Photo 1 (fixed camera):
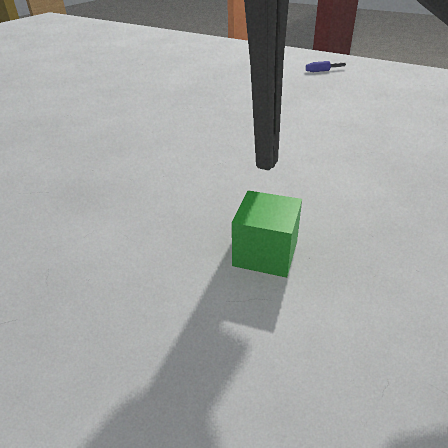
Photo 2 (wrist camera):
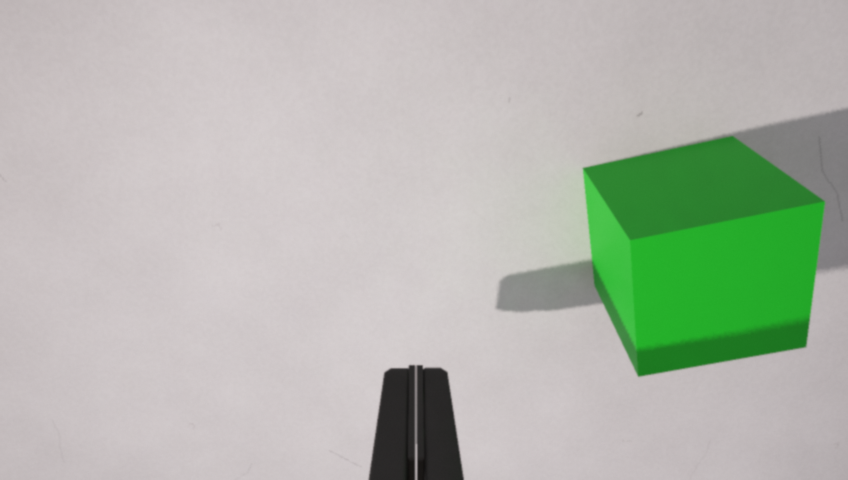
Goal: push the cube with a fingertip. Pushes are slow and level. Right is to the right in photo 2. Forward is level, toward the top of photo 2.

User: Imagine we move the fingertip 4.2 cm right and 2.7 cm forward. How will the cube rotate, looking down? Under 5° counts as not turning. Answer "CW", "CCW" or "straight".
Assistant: CW

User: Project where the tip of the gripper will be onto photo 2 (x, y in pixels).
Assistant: [686, 249]

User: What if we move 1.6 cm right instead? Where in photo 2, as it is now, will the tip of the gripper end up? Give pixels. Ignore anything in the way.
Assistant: [508, 381]
